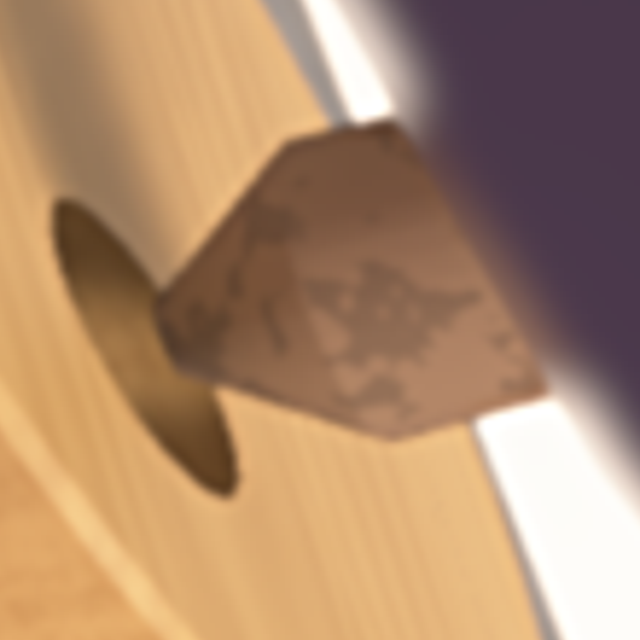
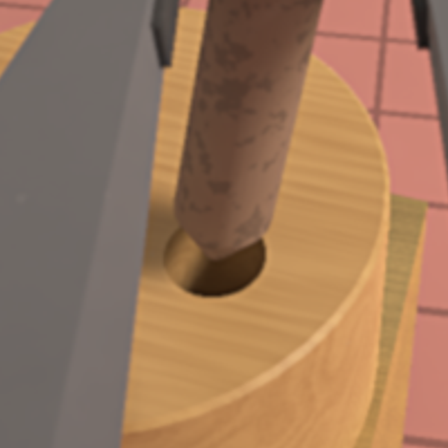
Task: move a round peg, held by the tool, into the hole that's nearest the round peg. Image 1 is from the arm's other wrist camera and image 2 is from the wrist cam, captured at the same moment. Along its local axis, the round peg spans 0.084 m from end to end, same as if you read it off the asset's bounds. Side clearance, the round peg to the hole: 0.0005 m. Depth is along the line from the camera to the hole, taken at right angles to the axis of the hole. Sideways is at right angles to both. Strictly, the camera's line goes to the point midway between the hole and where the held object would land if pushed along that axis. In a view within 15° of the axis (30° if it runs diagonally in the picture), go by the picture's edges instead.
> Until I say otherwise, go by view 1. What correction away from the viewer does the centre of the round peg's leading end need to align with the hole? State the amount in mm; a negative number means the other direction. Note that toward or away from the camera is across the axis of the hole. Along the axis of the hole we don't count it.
0.2

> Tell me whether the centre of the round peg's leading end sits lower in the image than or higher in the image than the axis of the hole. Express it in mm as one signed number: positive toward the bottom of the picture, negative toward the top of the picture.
-0.1

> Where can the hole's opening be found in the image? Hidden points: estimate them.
(148, 350)

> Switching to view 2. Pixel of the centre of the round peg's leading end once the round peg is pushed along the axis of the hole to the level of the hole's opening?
(215, 255)

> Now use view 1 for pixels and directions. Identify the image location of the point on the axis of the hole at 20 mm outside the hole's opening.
(510, 181)

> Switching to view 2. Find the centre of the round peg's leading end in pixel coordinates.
(214, 249)

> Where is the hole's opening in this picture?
(215, 254)

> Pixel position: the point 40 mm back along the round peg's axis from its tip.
(256, 43)

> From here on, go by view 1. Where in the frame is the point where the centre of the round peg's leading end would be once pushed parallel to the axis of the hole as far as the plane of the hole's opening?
(146, 349)

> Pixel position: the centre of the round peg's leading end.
(170, 338)

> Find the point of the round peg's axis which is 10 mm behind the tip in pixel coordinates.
(364, 287)

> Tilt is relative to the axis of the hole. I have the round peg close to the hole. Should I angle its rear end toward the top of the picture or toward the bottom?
Top

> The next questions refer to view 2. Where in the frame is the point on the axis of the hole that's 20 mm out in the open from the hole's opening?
(211, 160)

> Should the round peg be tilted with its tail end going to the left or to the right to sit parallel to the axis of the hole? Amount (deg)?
left, 10°

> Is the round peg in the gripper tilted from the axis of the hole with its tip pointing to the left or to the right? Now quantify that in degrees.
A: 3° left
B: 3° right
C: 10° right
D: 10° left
D
